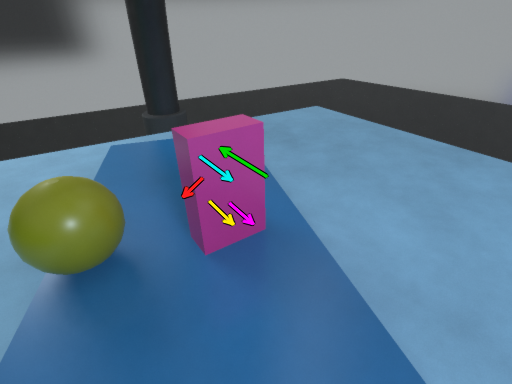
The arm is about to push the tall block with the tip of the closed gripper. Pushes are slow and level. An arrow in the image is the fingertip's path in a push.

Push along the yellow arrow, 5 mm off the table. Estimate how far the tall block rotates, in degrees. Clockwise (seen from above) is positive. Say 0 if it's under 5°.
13
